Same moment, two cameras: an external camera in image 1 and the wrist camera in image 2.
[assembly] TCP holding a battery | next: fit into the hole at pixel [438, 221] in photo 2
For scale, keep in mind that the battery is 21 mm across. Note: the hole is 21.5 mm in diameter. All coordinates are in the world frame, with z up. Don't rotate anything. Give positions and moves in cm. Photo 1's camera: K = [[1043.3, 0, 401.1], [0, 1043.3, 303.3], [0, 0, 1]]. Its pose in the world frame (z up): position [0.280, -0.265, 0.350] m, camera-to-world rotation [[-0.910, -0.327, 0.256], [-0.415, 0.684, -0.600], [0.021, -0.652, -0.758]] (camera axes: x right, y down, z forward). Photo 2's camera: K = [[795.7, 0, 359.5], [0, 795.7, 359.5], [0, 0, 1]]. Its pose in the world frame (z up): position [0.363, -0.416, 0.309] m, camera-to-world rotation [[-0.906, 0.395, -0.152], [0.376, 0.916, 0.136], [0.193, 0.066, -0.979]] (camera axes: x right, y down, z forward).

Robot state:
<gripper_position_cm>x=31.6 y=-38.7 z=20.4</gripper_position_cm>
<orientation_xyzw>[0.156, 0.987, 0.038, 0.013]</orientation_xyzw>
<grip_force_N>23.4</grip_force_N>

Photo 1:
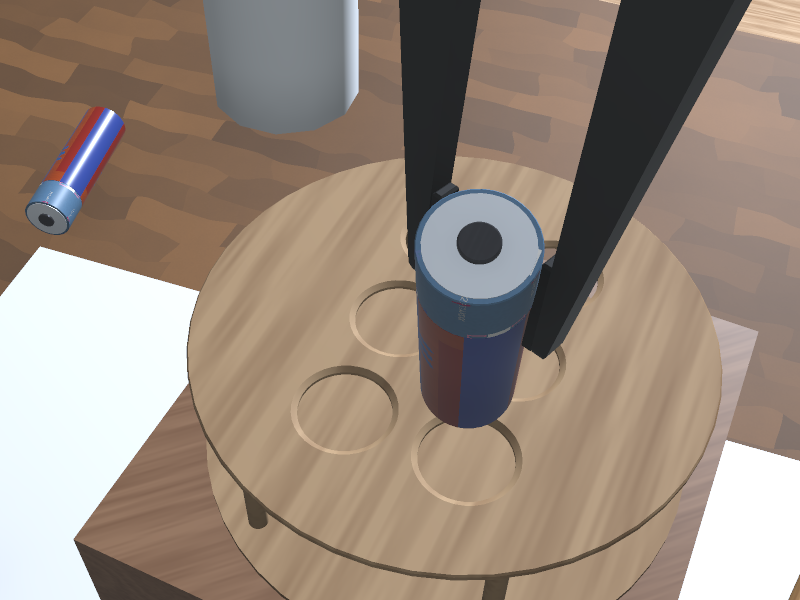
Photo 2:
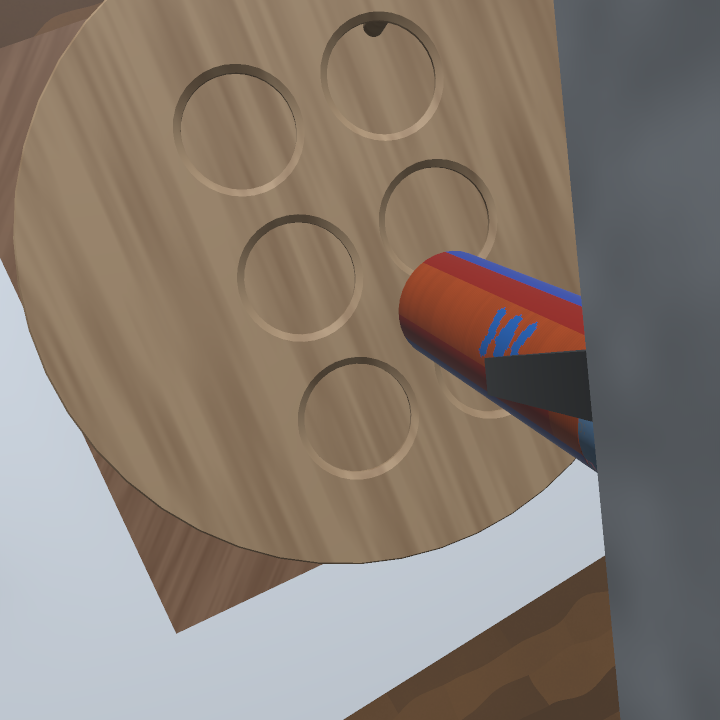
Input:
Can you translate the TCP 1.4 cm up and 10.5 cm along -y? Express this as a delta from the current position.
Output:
x=0.0 y=-10.5 z=1.4
